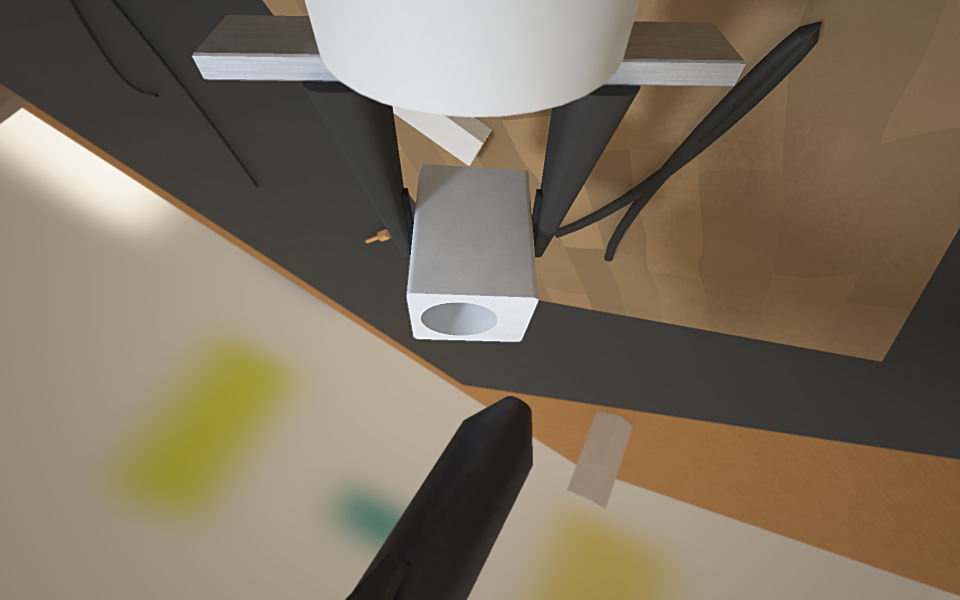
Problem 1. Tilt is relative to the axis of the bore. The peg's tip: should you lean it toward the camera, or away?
toward
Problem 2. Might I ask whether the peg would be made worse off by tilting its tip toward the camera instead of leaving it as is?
No
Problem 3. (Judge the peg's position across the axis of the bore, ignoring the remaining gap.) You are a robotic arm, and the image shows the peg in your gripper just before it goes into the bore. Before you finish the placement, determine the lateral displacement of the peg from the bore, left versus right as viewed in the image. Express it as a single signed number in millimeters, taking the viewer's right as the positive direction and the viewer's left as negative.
+20.8 mm
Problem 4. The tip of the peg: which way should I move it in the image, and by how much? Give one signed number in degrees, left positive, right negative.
30°
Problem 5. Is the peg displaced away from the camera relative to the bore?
Yes
